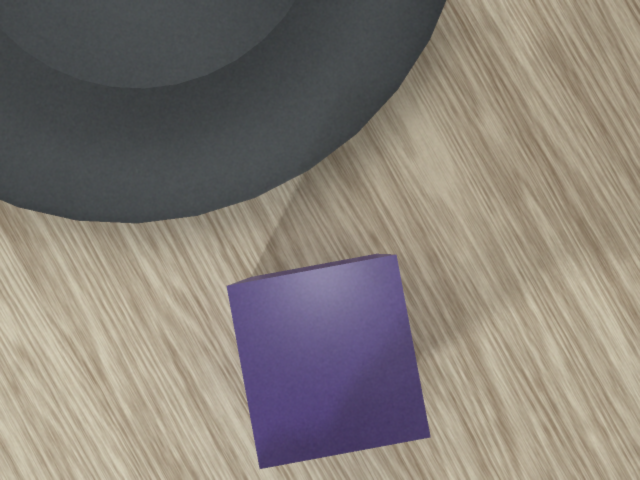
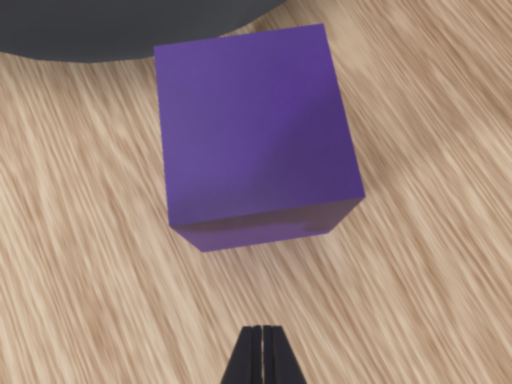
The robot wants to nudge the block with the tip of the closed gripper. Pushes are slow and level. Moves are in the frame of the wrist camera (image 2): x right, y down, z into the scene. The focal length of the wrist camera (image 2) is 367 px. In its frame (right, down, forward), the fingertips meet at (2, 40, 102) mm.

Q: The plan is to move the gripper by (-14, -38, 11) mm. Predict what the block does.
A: It slides, and turns clockwise by about 15° (seen from above).
